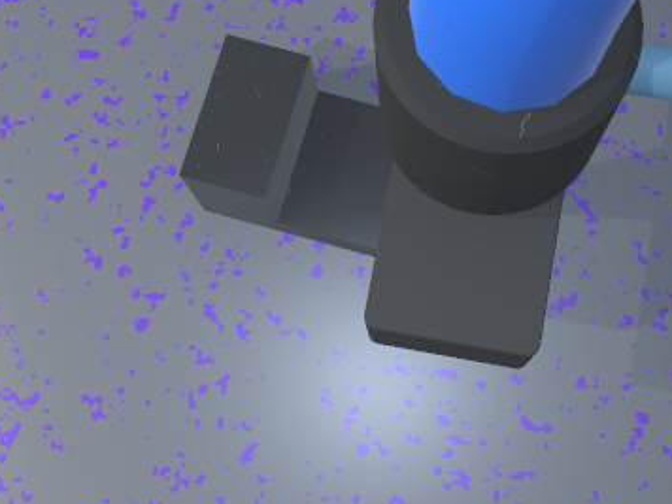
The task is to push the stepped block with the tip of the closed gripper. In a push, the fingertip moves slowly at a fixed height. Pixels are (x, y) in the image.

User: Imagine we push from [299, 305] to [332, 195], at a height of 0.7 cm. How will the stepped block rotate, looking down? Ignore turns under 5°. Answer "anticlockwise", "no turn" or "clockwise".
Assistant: anticlockwise
